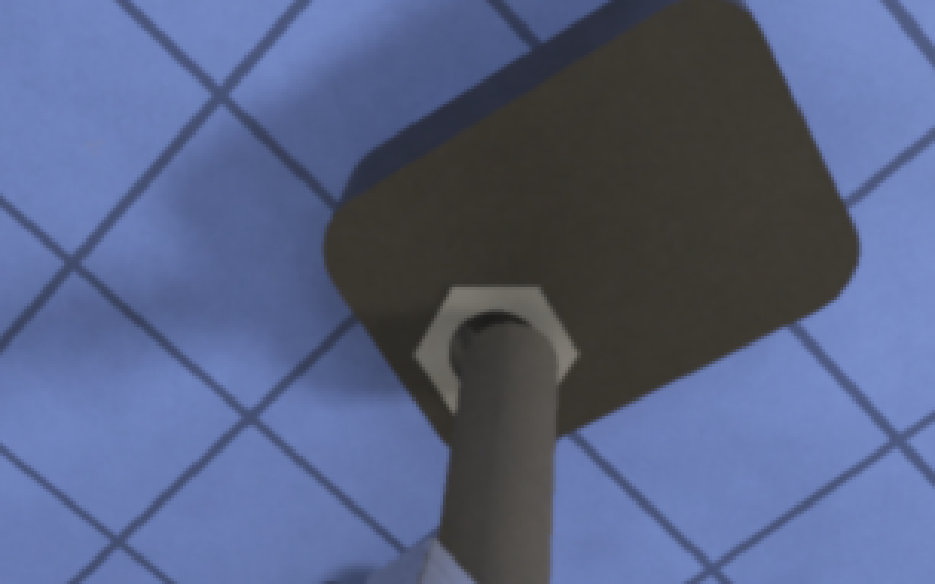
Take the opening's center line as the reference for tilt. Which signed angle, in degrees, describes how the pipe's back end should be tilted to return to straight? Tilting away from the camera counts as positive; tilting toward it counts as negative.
-7°
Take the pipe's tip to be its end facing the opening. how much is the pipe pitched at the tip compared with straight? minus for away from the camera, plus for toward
+7°
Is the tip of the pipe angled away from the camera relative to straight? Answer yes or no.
no
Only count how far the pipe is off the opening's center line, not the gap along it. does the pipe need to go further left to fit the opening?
yes
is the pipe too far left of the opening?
no
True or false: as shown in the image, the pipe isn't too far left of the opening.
True
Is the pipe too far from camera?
No
